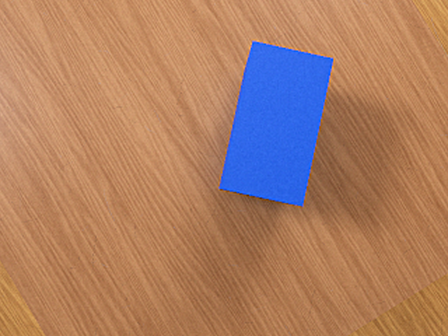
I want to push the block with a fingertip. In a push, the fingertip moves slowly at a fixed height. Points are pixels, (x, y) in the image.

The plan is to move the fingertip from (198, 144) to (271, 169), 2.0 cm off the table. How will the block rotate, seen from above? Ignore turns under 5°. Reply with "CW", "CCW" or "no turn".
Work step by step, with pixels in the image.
In the image, it goes mostly right.
The center of mass is at (270, 130).
The push's line passes below the center of mass.
Pushing right, below the center of mass, turns it counterclockwise.
Answer: CCW
